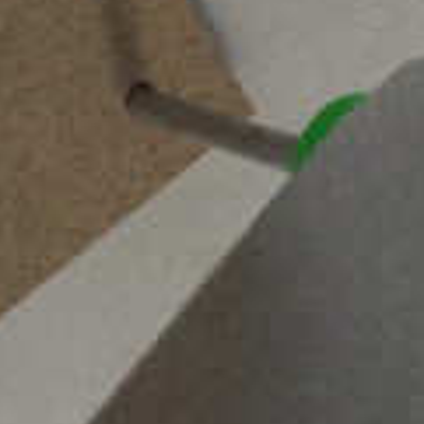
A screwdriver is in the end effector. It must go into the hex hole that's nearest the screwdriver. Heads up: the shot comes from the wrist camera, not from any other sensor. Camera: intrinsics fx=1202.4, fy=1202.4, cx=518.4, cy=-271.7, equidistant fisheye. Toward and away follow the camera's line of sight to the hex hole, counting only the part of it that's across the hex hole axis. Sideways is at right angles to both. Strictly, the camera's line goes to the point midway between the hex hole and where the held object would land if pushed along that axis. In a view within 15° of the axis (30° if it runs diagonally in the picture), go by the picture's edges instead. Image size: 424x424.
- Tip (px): (141,103)
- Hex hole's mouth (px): (143,99)
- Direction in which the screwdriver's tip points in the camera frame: [-0.74, 0.07, 0.67]
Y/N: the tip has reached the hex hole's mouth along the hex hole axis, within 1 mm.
Yes
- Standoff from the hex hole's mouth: 0.5 mm
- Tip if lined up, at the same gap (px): (145,100)
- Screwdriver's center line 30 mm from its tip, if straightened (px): (249,182)
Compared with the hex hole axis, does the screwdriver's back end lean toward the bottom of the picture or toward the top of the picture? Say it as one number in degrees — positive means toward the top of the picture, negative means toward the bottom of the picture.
9.4
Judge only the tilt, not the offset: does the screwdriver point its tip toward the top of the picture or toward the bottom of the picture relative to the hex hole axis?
Down
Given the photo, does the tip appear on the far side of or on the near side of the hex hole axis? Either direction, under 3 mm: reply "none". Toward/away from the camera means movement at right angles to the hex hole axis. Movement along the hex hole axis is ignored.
none
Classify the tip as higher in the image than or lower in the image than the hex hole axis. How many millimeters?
Lower, 0.6 mm
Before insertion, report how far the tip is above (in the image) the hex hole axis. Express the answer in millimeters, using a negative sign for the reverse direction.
-0.6
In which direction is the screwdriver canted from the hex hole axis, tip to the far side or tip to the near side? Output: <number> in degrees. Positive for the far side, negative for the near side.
-0.1
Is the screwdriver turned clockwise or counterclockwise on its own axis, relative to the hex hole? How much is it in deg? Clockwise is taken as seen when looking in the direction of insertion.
Can't tell exactly from this view: probably between 14.0 degrees clockwise and 15.0 degrees counterclockwise. A closer look or another angle would help.
